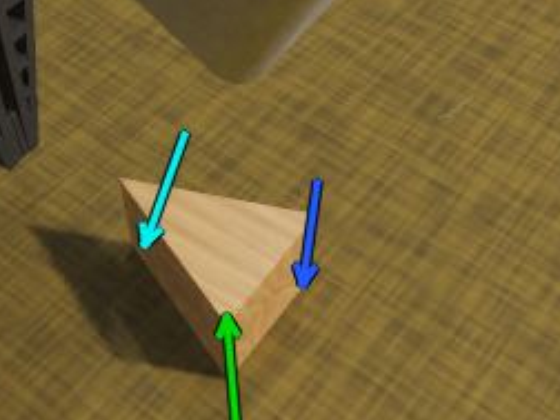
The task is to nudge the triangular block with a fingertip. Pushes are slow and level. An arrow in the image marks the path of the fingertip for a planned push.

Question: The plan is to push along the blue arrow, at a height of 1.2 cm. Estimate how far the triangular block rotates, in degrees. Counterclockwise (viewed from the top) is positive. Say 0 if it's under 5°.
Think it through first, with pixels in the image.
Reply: The push goes from (317, 182) to (302, 284).
In the image, it goes mostly down.
The center of mass is at (221, 269). Projected to the push's height, it's at (221, 275).
The push's line passes right of the center of mass.
Pushing down, right of the center of mass, turns it clockwise.
Answer: -38
